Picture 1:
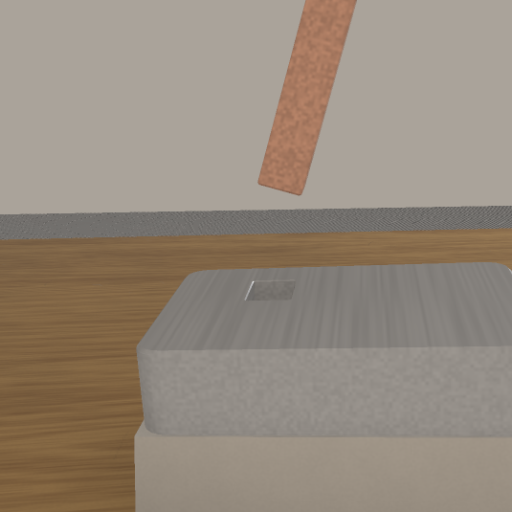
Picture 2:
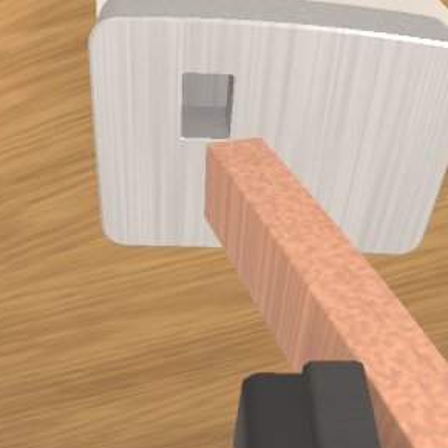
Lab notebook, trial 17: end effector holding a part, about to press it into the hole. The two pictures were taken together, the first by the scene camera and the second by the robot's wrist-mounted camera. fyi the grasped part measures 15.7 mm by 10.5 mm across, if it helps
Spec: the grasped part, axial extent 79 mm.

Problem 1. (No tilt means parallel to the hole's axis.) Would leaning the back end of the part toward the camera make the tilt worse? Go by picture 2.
Yes

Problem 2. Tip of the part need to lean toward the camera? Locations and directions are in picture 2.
Yes

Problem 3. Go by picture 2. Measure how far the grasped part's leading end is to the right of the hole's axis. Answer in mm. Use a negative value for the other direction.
4.0

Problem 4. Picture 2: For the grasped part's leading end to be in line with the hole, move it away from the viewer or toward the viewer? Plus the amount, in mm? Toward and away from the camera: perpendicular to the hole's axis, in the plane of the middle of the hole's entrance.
1.1 mm toward

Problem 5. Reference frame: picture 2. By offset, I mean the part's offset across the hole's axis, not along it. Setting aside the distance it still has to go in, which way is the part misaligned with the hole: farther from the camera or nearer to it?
Farther
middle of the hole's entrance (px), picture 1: [271, 289]
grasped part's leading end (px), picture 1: [281, 186]
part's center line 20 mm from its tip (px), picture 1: [304, 102]
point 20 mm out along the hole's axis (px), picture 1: [266, 210]
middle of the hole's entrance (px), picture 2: [206, 107]
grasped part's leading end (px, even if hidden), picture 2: [231, 177]
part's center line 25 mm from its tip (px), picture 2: [290, 259]
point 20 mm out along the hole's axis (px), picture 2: [208, 156]
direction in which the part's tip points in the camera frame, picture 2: [-0.31, -0.66, 0.69]
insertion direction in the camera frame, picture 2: [0.00, -0.73, 0.69]
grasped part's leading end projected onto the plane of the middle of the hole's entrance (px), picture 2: [225, 110]
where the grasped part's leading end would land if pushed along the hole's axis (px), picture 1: [287, 290]
